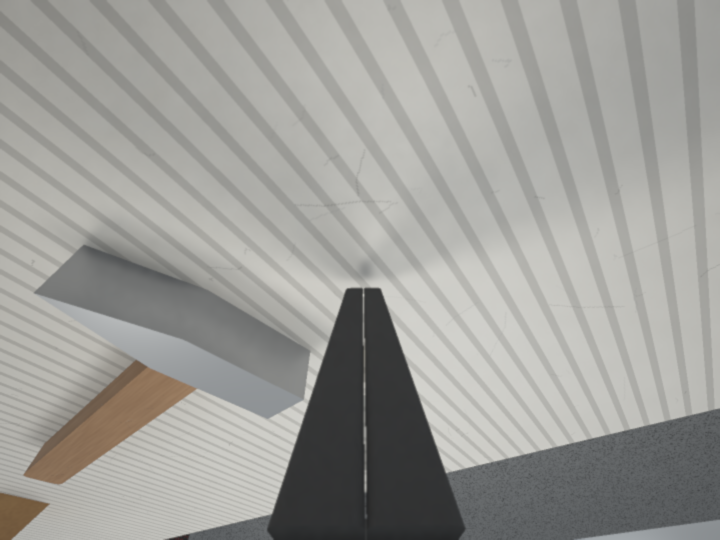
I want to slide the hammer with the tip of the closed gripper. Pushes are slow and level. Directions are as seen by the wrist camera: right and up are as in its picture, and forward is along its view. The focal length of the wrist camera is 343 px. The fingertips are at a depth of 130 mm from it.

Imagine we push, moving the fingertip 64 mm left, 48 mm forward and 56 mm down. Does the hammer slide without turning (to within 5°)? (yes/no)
no

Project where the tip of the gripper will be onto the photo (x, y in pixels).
[238, 395]

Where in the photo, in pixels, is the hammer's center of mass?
[200, 356]

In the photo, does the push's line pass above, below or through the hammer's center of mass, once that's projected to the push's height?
Below it
